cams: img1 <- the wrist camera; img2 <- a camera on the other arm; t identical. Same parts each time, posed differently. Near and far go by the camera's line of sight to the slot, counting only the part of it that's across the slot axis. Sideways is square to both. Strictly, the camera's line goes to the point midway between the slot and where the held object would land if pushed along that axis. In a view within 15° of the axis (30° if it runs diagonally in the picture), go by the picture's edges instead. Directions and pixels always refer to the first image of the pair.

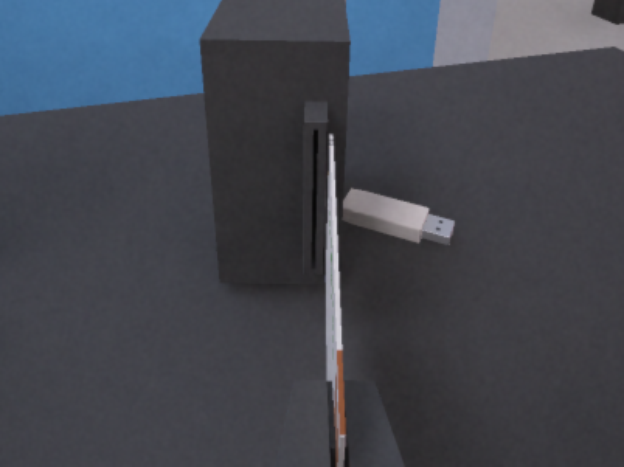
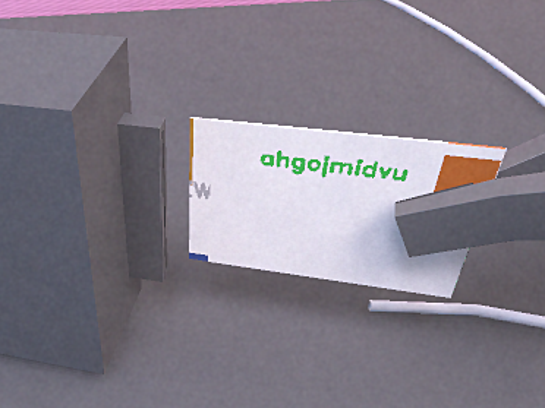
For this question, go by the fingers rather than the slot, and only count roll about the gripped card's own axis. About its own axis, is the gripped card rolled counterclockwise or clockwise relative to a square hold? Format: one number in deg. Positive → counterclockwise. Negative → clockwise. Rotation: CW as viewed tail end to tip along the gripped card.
0

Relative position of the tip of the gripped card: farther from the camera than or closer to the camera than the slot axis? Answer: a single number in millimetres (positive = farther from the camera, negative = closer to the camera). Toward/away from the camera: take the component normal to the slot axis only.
-3.0
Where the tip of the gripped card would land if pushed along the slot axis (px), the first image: (328, 196)

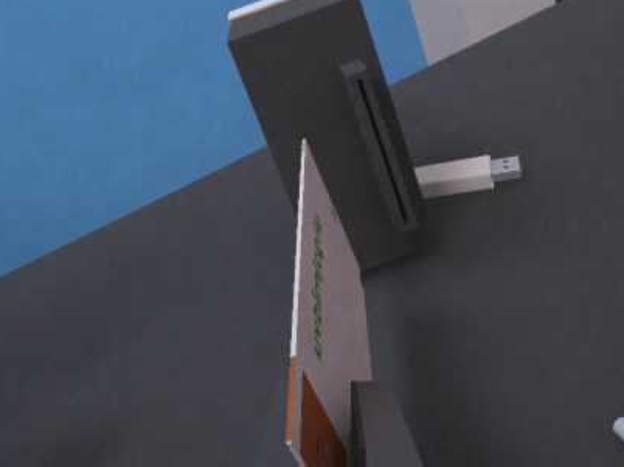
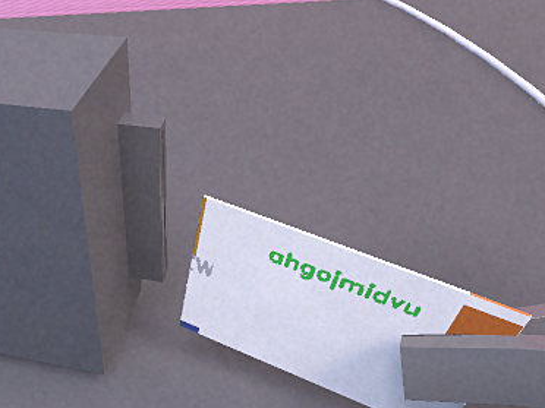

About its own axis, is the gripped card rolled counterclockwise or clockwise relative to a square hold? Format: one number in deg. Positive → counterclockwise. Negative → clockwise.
+20

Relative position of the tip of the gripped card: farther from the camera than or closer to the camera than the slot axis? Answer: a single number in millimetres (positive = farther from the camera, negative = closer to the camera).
+3.0
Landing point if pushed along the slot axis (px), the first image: (327, 191)

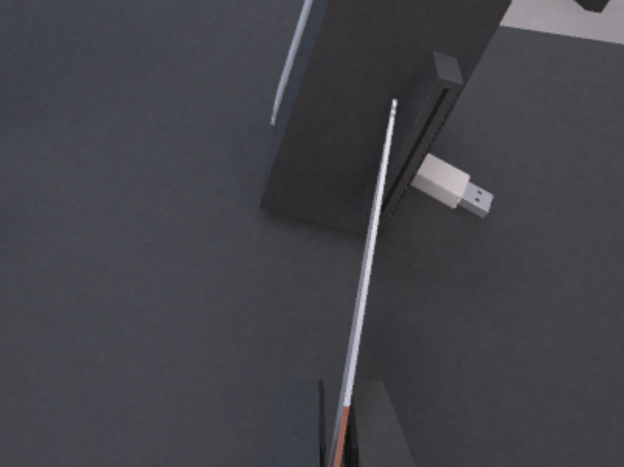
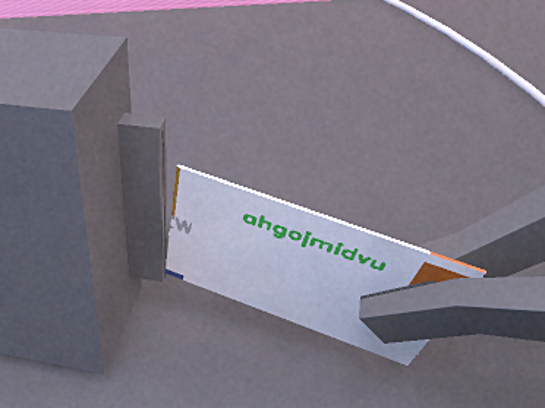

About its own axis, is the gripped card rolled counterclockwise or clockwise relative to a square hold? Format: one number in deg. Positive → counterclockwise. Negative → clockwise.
-2

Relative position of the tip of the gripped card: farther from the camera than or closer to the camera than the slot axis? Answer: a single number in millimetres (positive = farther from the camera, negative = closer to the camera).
-2.4
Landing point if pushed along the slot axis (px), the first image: (381, 157)
